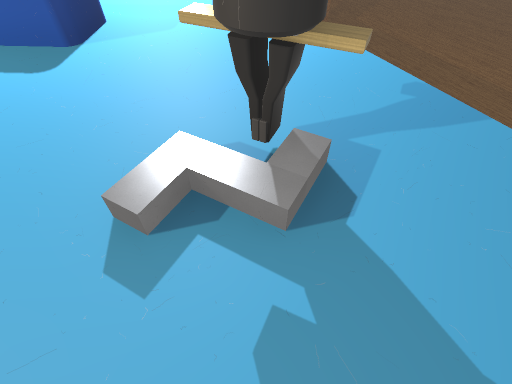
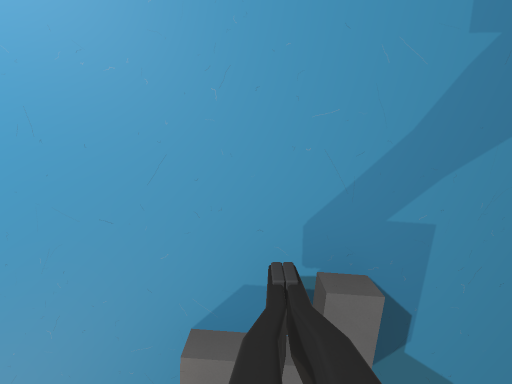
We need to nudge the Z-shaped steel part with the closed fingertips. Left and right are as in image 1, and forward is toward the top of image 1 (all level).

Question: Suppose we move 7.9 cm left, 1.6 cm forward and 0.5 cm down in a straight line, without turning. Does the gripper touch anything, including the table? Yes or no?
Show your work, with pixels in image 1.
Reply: Path of the gripper's tip: (266, 131) to (158, 124)
Height above the table: 1.1 cm to 0.5 cm
Nothing is in the way.
Answer: No
